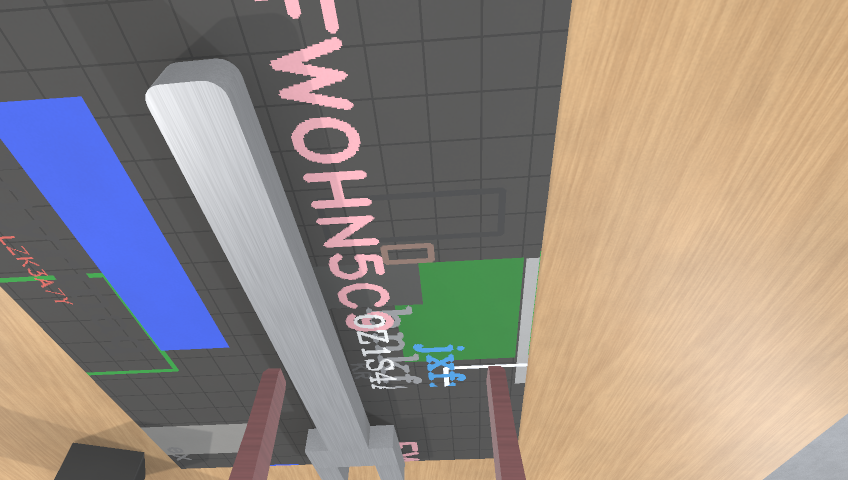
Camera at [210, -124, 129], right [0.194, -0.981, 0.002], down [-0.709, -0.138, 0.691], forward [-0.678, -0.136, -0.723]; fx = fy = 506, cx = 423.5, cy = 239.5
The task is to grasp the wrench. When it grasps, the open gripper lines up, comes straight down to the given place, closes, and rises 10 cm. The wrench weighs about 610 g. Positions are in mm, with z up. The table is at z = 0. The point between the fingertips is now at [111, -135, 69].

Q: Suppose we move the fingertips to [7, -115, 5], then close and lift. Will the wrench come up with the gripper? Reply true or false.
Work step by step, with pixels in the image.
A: Open fingertips: [265, 367] and [366, 366]
Their height above the table: 5 mm
Way in: clear.
The fingers overlap it by 8 mm from their tips.
Width at the pads: 21 mm
Once gripped, the pads press on it about 5° from head-on.
Weight: about 610 g
Center of mass: [319, 370], 1 mm horizontally from the middle of where it's gripped
The pads can hold that.
Answer: true
